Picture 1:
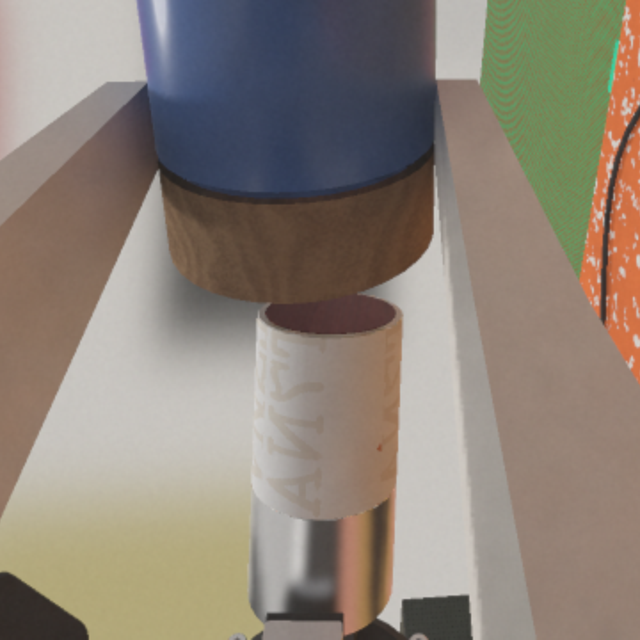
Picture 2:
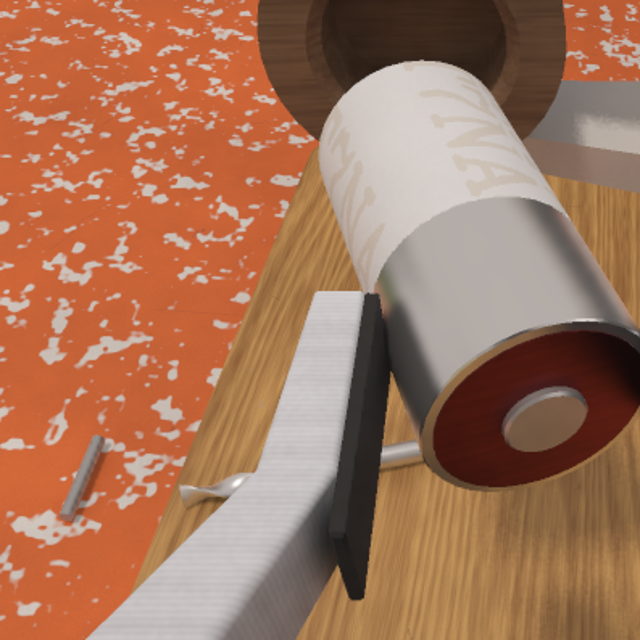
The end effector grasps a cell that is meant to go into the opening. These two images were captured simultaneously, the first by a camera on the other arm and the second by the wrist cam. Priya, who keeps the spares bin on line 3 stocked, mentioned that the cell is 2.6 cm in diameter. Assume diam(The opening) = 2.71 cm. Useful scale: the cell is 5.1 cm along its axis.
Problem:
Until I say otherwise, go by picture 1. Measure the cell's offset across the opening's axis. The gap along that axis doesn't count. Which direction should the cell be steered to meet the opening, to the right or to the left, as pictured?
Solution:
It should be steered to the left.
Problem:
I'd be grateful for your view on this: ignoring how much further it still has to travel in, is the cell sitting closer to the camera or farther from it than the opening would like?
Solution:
closer
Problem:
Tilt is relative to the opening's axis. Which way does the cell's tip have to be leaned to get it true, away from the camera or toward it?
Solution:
Toward
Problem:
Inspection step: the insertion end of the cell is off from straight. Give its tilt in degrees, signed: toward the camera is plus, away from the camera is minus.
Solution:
-18°
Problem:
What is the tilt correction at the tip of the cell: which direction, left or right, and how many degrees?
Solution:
Left, 5°
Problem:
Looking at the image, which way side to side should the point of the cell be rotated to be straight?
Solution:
Left
